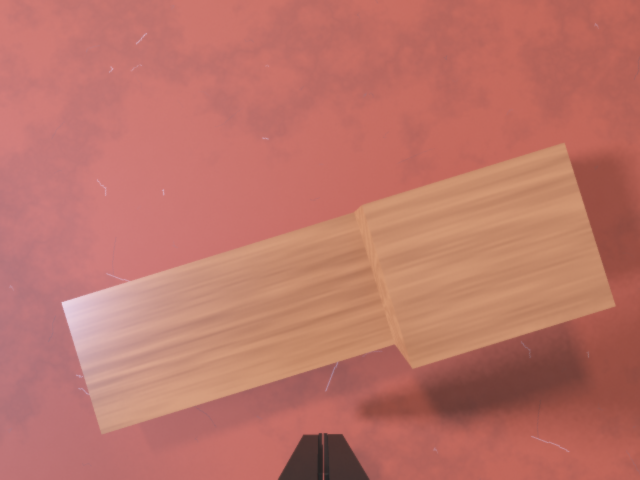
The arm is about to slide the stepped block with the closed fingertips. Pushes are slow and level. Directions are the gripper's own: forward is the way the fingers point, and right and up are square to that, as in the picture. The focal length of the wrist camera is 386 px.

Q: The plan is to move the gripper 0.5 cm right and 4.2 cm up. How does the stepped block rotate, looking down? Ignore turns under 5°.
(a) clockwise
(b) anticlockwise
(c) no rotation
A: a

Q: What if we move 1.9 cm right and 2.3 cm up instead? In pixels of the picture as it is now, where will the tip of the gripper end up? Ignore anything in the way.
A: (387, 363)

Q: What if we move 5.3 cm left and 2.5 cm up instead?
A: (144, 358)
